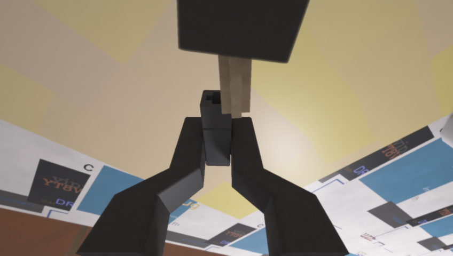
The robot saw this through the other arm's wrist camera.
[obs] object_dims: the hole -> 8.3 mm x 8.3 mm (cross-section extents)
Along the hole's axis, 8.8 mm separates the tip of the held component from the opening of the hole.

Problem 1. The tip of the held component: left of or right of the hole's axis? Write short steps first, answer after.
Tip at (235, 110), hole at (216, 97)
Gap along the axis ≈ 8.8 mm
Pushed straight in, it lands at (234, 135)
Its miss has a component of 17.3 px right
Scale that way ≈ 2.94 px/mm
Offset = 17.3 / 2.94 = 5.9 mm
So: Right
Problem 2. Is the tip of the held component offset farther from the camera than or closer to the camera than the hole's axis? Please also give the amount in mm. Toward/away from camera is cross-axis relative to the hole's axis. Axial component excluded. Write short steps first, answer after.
Tip at (235, 110), hole at (216, 97)
Gap along the axis ≈ 8.8 mm
Pushed straight in, it lands at (234, 135)
Its miss has a component of 36.6 px closer to the camera
Scale that way ≈ 1.76 px/mm
Offset = 36.6 / 1.76 = 20.8 mm
So: 20.8 mm closer
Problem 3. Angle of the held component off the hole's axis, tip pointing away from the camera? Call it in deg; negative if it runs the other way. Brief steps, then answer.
If it were straight, the held component would be seen about 55° from end-on
It's seen about 60° from end-on
Its tail end leans 60 - 55 = 5° farther from the camera, so its tip points closer to the camera
So: -5
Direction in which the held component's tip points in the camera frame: [0.05, 0.80, 0.60]
